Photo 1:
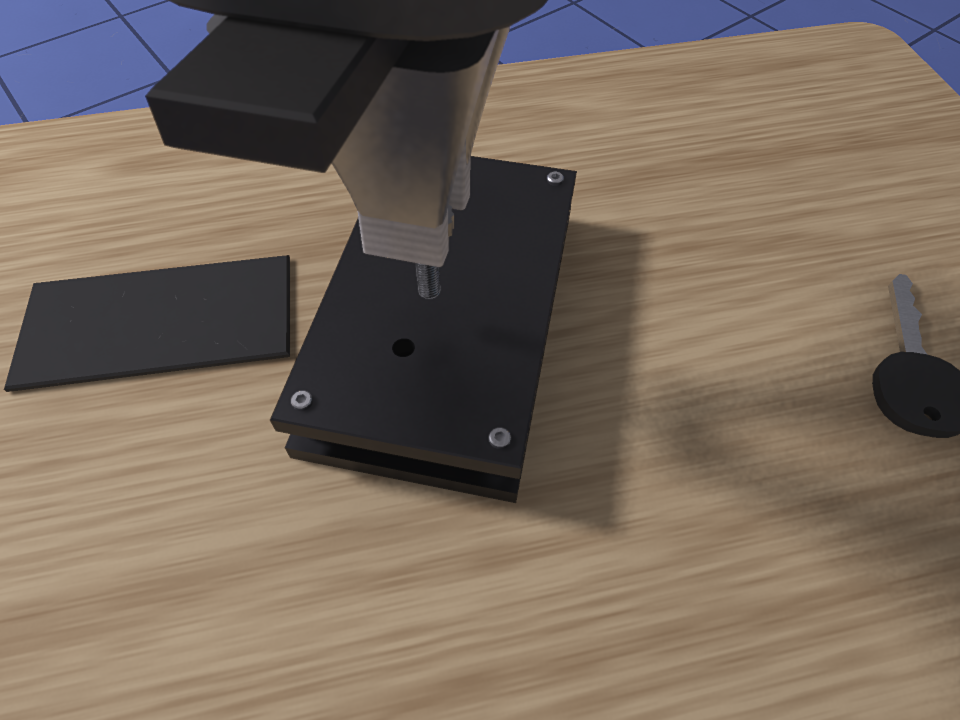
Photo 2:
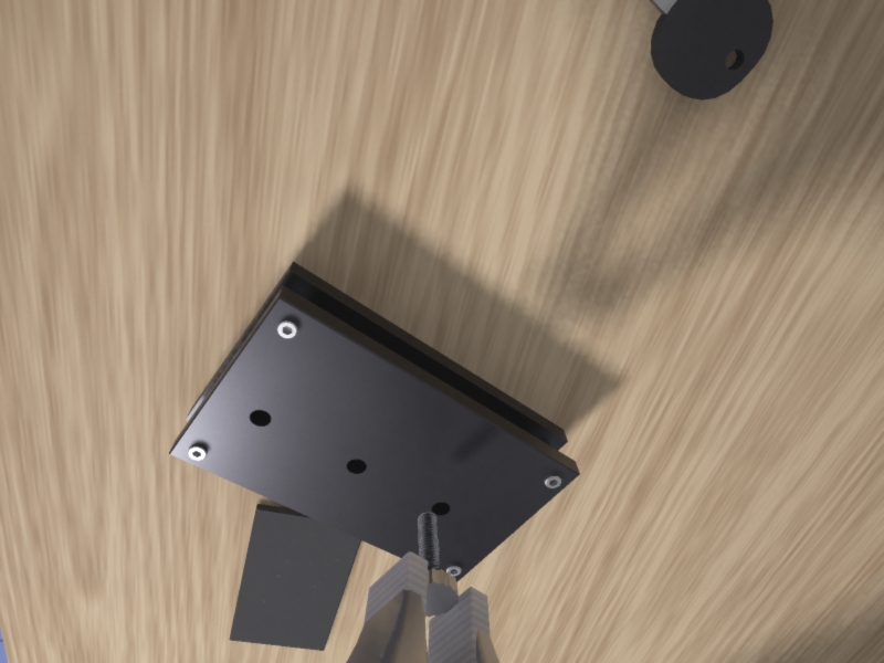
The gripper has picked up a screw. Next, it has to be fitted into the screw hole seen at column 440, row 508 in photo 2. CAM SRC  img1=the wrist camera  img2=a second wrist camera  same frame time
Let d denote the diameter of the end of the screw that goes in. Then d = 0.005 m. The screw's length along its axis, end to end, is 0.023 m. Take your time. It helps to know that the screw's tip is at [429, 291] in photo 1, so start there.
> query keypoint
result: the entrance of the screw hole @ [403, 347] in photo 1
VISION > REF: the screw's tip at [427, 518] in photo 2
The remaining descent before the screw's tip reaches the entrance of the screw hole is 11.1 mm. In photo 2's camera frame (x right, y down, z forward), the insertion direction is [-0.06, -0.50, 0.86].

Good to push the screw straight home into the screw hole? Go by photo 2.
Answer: Not yet. Shift the screw 4 mm to the right and 9 mm away from the viewer. Then guide it straight in.
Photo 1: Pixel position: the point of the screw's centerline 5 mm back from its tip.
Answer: [428, 276]
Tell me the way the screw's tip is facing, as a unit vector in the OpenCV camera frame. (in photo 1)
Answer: [-0.01, 0.55, 0.83]
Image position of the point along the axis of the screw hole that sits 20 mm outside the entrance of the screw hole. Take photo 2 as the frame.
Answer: [445, 570]
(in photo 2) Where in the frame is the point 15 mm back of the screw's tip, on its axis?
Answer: [429, 568]
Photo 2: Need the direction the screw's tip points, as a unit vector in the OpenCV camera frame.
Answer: [-0.06, -0.50, 0.86]
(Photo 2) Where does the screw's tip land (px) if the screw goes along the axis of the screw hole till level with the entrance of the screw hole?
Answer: [425, 486]
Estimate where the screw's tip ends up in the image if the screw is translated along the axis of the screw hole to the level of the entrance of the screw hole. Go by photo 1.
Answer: [432, 321]
